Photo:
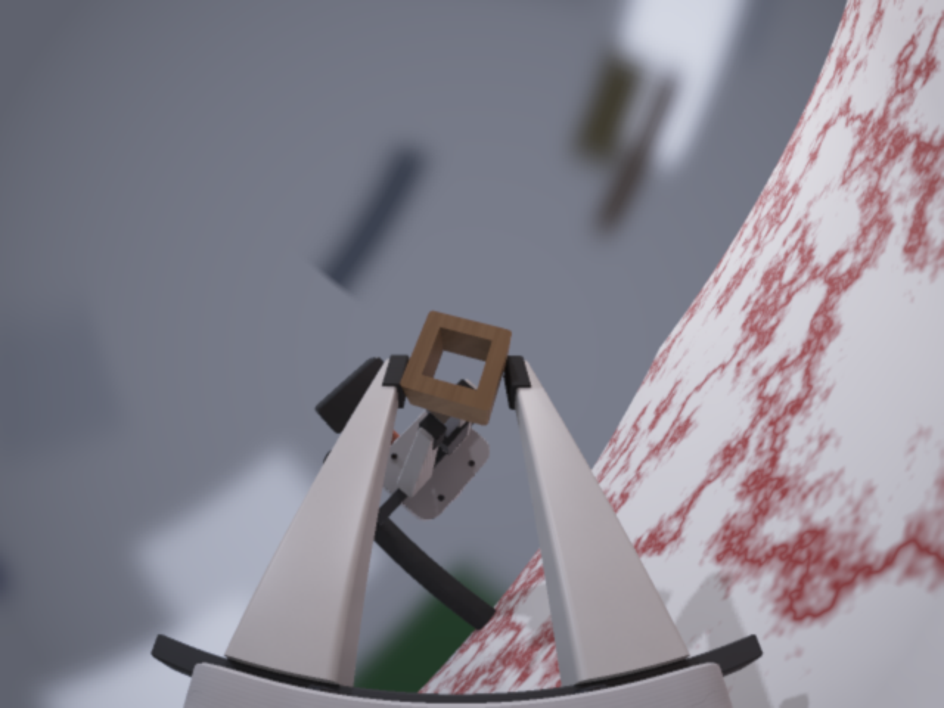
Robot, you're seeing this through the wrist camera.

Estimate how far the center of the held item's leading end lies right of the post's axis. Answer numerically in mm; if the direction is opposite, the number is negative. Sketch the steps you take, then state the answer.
Leading end at [459, 378], post at [442, 405]
Gap along the axis ≈ 13.9 mm
Pushed straight on, it lands at [459, 387]
Its miss has a component of 15.9 px right
Scale that way ≈ 2.4 px/mm
Offset = 15.9 / 2.4 = 6.6 mm
Answer: 6.6
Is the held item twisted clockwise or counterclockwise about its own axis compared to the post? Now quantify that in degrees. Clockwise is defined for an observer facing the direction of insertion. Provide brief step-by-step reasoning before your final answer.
Across its leading end, its midline runs from [421, 367] to [498, 389]
Matched to the post, that would run from [429, 355] to [490, 403]
So it's rolled about 24° counterclockwise
Answer: 24° counterclockwise
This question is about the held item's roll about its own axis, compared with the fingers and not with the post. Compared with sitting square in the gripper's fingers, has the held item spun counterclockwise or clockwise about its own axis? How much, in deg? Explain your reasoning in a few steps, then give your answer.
Across its leading end, its midline runs from [421, 367] to [498, 389]
Square in the fingers, that would run from [419, 378] to [499, 378]
So it's rolled about 17° clockwise
Answer: 17° clockwise
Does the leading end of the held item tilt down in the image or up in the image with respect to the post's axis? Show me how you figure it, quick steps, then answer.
Leading end at [459, 378]
10 mm back along its center line: [458, 367]
If it were straight, that would be at [459, 371]
The difference has a component of 3.6 px up in the image
At about 2.65 px/mm, that's 3.6 / 2.65 = 1.4 mm
Its back end leans asin(1.4 / 10) = 8° that way, so its leading end points down in the image
Answer: Down
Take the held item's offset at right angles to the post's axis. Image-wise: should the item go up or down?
Down
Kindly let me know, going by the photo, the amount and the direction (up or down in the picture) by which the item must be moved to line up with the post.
Down, 8.1 mm
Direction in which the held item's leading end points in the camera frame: [0.01, 0.45, 0.89]
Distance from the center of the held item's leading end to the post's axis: 10.4 mm
